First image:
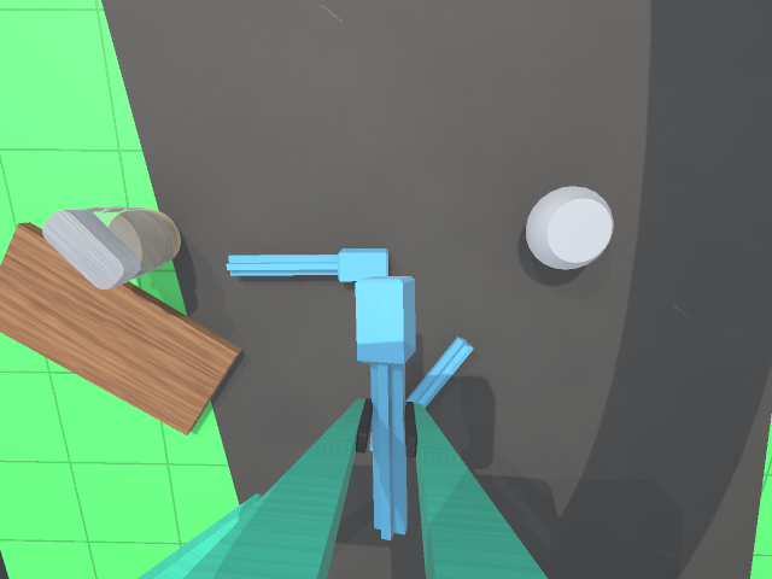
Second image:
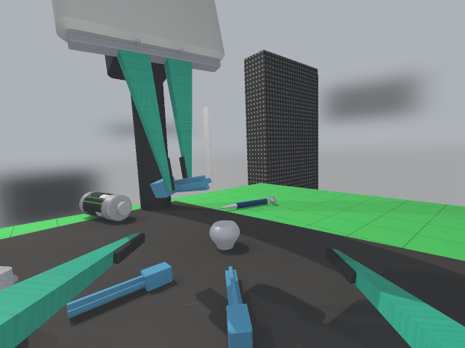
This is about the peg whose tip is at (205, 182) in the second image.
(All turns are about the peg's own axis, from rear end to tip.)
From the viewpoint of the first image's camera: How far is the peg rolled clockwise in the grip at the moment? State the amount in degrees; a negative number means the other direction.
16
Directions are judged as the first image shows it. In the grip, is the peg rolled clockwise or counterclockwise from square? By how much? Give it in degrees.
Clockwise, 16°
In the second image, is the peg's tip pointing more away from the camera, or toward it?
Toward
